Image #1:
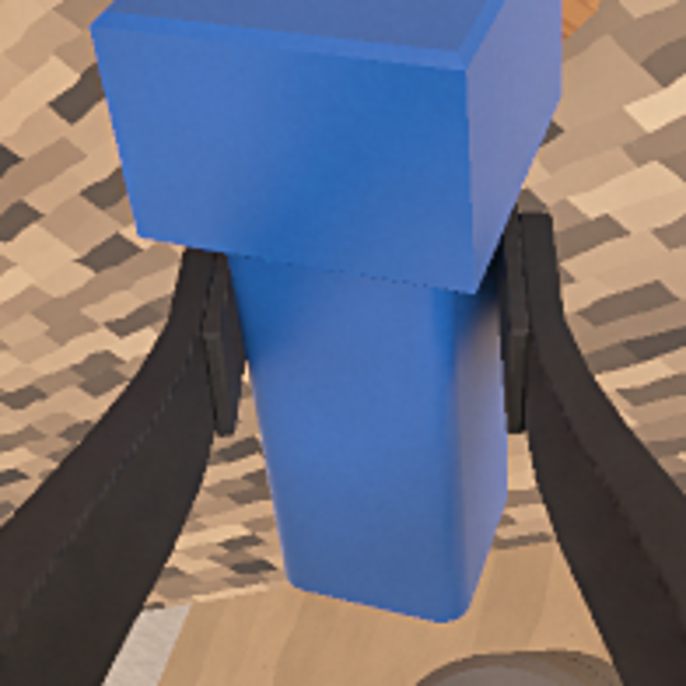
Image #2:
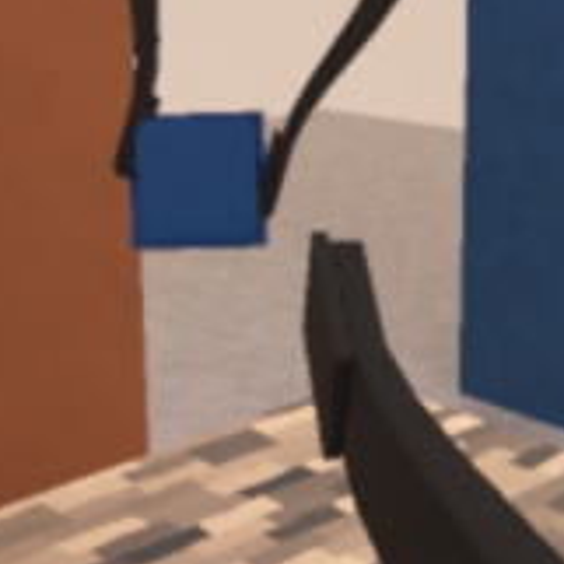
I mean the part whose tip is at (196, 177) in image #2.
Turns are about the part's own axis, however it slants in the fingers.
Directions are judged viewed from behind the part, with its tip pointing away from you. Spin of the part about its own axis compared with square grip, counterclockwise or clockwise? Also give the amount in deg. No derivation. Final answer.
clockwise, 18°
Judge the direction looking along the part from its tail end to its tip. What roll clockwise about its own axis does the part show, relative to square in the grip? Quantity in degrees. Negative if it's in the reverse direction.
+18
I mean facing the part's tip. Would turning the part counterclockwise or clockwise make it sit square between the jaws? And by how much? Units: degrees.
clockwise, 18°
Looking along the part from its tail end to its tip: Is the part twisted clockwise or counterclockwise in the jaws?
clockwise
